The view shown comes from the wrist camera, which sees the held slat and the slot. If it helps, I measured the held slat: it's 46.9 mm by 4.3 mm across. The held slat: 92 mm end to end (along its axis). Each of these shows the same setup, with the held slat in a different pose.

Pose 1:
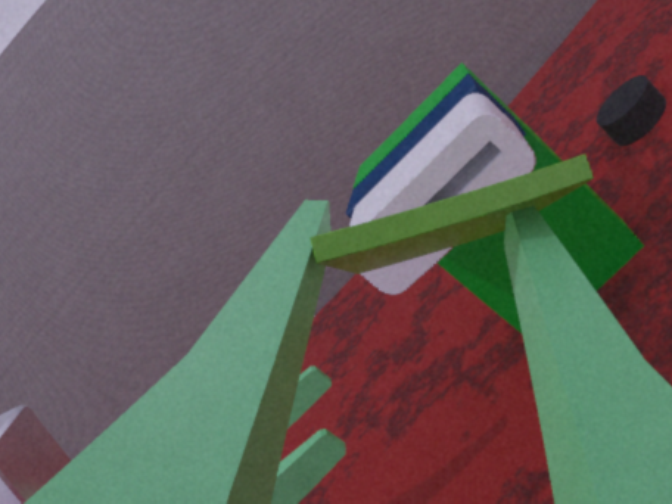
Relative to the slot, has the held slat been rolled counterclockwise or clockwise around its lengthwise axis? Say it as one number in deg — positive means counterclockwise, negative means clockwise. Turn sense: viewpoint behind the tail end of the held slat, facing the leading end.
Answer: -30
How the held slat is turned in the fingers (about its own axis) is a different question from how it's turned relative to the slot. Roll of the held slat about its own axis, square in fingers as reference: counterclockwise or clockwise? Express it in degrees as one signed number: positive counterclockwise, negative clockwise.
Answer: 17
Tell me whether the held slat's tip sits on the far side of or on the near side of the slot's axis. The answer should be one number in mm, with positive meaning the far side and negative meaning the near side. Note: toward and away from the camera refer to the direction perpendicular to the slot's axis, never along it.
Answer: 5.8
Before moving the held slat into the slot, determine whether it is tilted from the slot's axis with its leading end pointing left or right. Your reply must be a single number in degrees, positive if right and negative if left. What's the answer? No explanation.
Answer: -4
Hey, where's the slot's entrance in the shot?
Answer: (446, 195)

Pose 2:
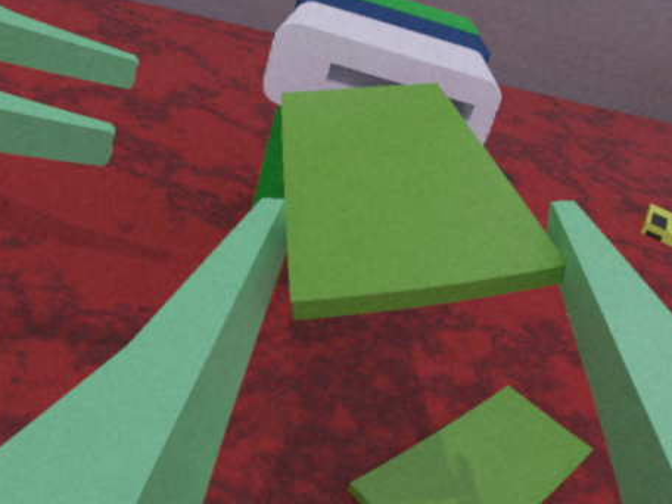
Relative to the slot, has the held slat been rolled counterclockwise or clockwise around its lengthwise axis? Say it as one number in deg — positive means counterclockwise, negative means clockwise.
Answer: 17
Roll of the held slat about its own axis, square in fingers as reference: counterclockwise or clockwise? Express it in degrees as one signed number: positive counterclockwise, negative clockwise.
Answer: 0
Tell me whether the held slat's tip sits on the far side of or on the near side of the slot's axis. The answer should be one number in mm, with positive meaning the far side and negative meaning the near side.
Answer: -3.7
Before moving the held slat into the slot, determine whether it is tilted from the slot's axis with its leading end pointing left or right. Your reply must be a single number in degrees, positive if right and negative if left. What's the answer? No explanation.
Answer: -11
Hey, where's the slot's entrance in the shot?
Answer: (400, 93)

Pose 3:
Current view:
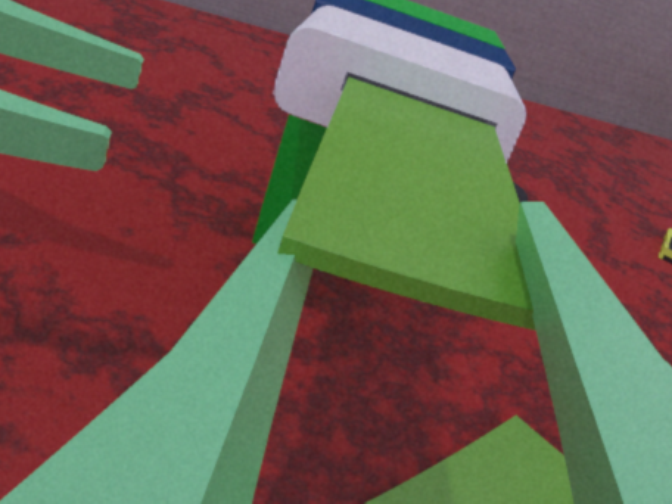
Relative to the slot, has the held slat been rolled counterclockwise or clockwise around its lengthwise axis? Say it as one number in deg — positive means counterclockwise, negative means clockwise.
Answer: 0
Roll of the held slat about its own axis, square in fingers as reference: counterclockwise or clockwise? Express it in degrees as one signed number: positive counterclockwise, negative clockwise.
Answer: -19
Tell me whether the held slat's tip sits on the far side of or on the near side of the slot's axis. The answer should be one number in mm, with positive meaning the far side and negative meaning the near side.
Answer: 0.0
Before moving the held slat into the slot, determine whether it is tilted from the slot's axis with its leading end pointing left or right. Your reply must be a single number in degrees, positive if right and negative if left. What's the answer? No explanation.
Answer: 0
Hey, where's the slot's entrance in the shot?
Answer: (419, 107)

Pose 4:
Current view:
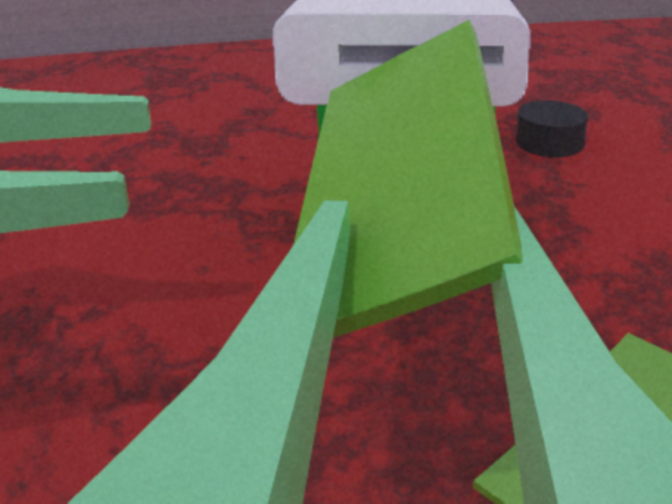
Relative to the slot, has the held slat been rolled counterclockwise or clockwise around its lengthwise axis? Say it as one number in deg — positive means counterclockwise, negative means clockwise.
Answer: 30
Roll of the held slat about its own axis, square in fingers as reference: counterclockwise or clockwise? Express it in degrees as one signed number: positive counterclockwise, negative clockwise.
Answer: 30
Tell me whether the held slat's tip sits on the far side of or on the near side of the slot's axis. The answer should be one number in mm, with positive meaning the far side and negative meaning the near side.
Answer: 1.4
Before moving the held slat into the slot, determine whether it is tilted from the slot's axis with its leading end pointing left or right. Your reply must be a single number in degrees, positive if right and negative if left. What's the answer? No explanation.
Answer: -1
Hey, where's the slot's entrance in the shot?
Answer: (421, 55)

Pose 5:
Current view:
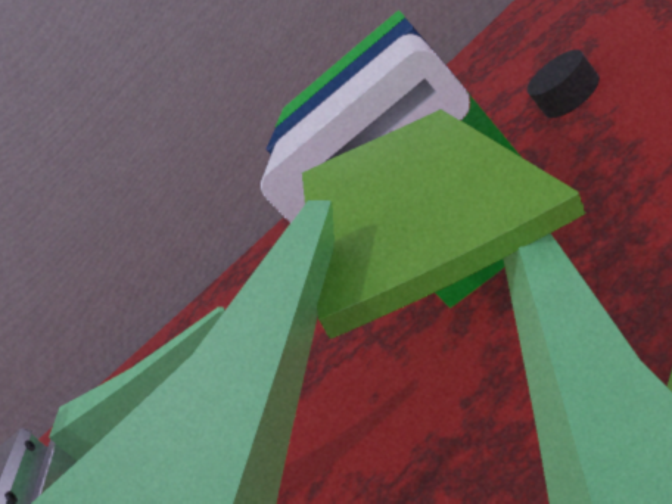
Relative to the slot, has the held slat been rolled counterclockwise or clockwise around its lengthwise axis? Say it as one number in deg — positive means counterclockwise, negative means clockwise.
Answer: -17
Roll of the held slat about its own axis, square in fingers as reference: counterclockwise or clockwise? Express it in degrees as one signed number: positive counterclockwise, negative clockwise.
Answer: 23
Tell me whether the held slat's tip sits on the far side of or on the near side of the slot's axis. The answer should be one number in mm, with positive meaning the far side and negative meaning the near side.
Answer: -0.6
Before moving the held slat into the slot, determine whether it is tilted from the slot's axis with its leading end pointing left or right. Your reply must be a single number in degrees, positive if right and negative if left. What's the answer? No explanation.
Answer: -7
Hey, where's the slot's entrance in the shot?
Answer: (374, 132)

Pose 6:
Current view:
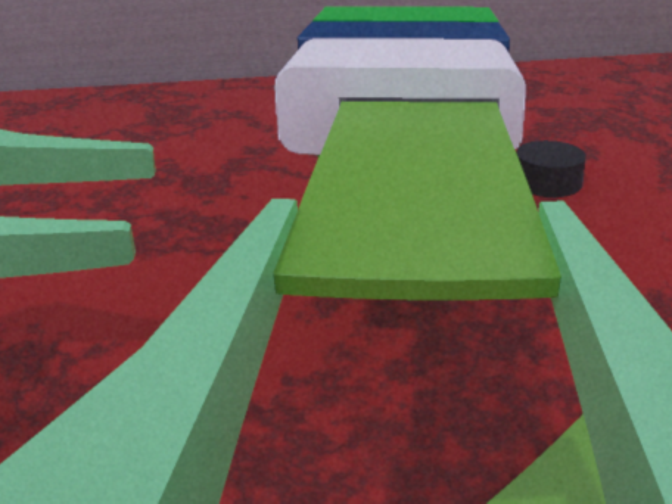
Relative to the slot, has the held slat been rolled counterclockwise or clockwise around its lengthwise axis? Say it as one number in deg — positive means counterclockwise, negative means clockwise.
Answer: 0
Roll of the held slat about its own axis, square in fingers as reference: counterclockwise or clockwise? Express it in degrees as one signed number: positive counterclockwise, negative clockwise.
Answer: 0
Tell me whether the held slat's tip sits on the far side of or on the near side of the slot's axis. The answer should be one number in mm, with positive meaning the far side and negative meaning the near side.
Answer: 0.0
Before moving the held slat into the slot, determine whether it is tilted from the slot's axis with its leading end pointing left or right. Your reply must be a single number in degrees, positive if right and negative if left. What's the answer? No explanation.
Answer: 0
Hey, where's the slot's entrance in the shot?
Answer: (419, 107)

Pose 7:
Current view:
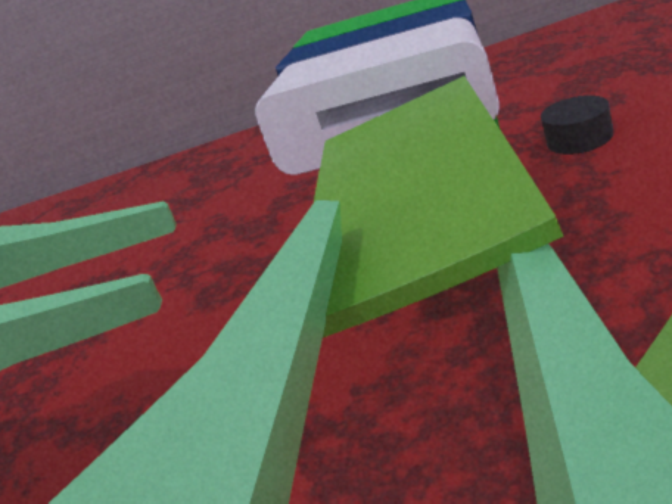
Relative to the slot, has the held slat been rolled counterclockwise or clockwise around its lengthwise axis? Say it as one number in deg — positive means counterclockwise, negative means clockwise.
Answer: 9
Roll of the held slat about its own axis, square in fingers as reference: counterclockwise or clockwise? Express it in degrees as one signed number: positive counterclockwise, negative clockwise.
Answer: 25
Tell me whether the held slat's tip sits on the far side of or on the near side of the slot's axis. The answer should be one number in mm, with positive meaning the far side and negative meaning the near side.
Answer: 1.5
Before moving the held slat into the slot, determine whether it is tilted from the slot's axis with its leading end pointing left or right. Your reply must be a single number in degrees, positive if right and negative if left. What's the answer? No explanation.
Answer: -5
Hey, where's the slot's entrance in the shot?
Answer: (391, 101)
